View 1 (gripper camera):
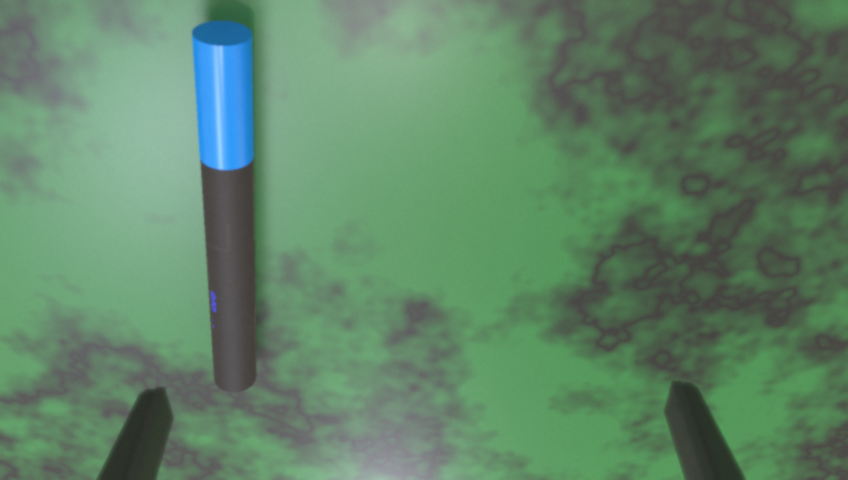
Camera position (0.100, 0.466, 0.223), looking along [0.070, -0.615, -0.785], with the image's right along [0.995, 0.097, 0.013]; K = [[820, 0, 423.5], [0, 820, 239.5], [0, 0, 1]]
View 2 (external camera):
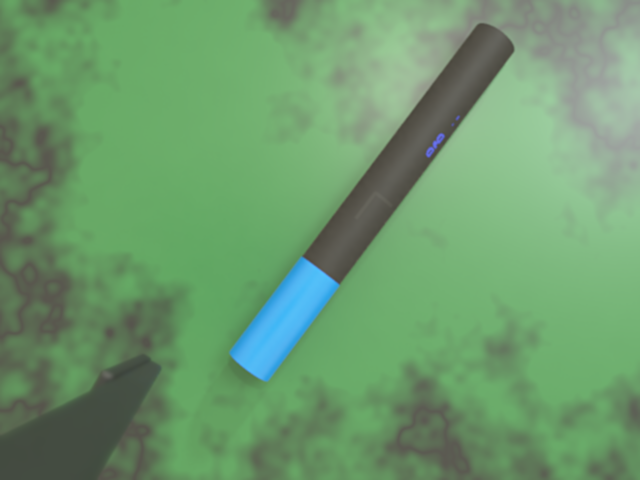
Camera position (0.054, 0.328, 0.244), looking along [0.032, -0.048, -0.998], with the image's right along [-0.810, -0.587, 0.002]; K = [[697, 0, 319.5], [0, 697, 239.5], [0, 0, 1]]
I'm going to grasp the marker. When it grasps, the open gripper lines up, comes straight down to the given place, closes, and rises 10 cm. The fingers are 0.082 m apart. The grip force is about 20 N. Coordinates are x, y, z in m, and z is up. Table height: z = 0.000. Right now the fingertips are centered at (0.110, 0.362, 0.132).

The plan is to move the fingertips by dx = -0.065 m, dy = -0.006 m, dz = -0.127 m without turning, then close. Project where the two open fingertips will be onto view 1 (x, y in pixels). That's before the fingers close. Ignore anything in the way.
(42, 58) and (330, 56)

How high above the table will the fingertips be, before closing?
0.006 m

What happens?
It's held firmly, and lifts cleanly.

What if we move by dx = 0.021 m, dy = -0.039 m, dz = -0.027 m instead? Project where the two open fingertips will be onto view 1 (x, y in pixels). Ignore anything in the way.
(311, 430) and (681, 425)

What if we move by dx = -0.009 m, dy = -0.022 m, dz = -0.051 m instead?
(190, 290) and (549, 286)

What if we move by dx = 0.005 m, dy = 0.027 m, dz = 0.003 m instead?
(182, 293) and (761, 287)

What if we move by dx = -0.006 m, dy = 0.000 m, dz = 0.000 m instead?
(131, 399) and (630, 393)
